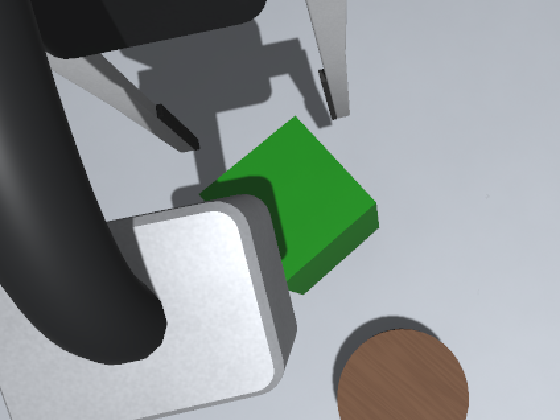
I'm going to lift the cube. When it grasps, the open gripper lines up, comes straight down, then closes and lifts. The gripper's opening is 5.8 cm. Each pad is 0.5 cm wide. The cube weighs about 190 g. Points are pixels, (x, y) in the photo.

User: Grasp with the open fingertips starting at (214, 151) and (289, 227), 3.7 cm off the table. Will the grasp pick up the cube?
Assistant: No
